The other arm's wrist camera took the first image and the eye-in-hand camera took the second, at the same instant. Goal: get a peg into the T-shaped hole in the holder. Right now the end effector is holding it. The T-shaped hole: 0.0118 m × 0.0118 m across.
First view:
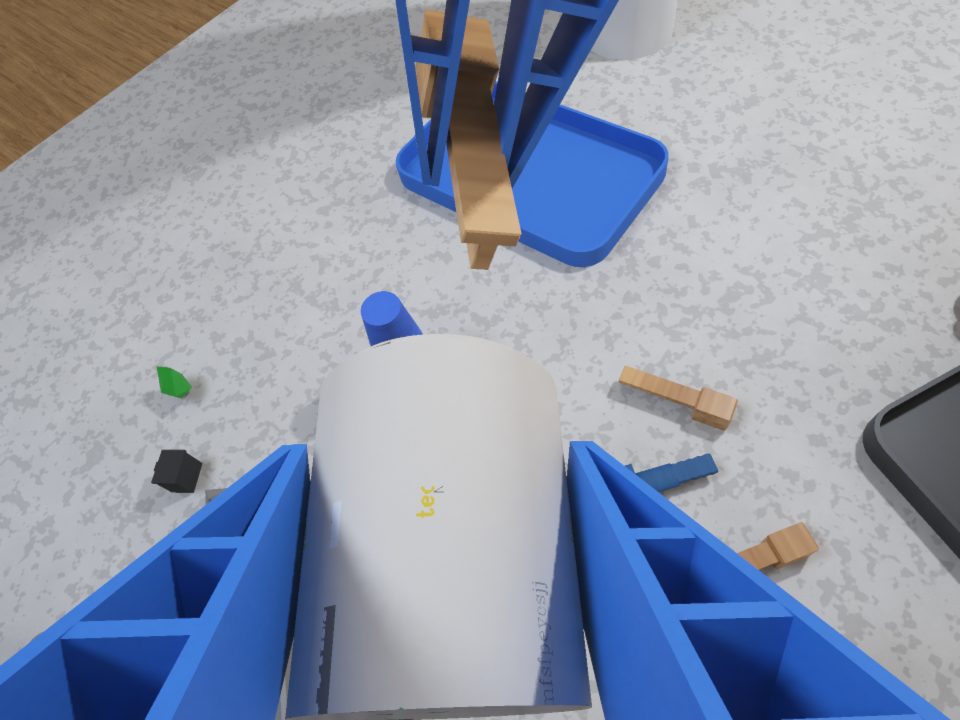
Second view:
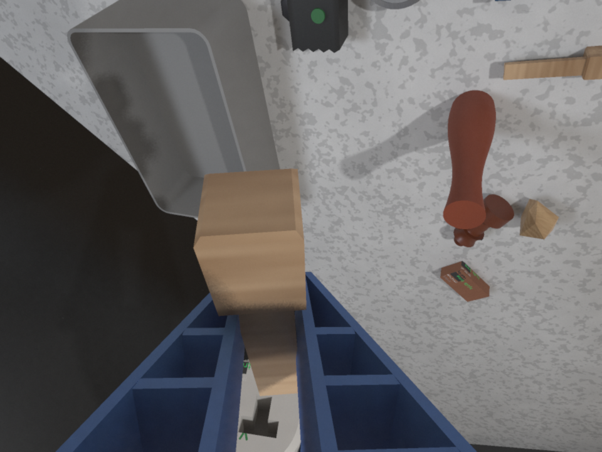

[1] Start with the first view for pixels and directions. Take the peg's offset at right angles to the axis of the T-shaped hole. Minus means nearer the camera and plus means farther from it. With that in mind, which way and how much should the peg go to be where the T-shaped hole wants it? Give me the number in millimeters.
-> -2.7 mm
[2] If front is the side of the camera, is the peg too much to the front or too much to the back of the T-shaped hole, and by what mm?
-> Too much to the back, 2.7 mm.
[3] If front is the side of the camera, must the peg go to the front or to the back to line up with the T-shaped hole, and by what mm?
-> To the front, 2.7 mm.
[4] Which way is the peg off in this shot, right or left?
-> It's off to the right.
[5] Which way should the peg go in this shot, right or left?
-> It should go left.
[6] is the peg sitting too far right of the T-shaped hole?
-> yes
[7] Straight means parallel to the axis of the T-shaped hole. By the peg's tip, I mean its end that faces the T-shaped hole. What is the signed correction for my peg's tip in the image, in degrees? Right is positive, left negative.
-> -5°
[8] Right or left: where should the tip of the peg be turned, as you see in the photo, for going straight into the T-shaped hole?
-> left
